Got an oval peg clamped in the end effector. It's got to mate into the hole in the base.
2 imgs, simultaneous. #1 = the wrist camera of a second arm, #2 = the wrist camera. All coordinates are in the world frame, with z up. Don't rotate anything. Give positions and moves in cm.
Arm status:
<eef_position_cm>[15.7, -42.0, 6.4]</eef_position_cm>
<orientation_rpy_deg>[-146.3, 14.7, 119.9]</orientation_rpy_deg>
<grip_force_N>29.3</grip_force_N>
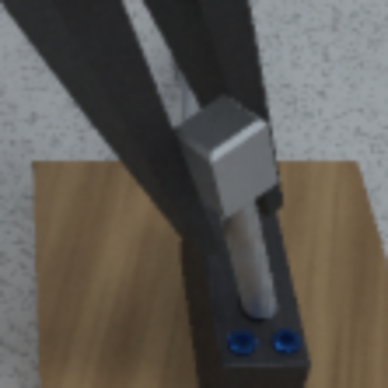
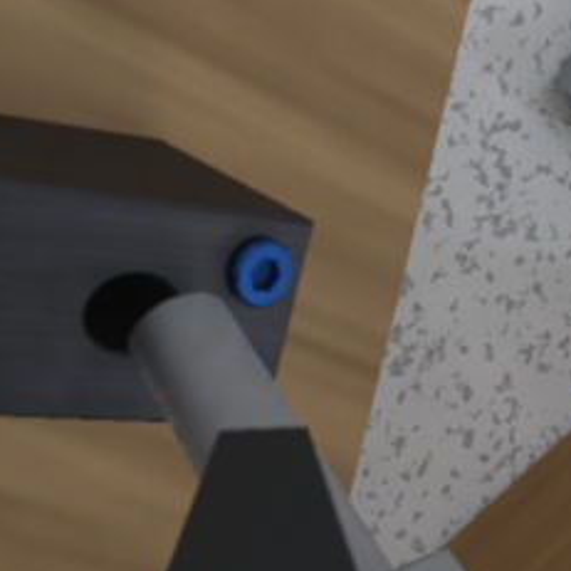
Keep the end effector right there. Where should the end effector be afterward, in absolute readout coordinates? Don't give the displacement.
[15.7, -42.0, 6.4]
